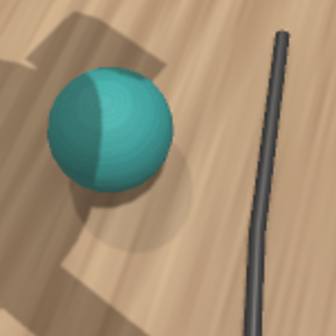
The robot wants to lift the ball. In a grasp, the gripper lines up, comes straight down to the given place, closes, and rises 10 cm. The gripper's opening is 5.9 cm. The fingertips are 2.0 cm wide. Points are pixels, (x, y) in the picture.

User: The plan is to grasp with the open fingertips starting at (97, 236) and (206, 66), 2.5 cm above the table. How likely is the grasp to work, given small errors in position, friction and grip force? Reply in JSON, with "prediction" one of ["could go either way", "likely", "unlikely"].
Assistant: {"prediction": "could go either way"}
